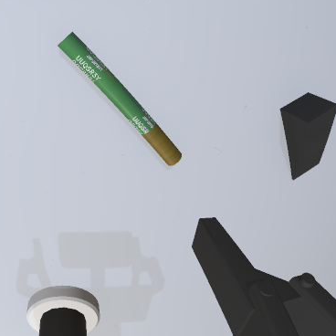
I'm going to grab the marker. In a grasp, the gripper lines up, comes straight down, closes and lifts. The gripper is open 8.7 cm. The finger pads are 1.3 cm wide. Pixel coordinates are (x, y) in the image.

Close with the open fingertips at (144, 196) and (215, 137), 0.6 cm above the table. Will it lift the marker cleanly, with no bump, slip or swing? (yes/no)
no
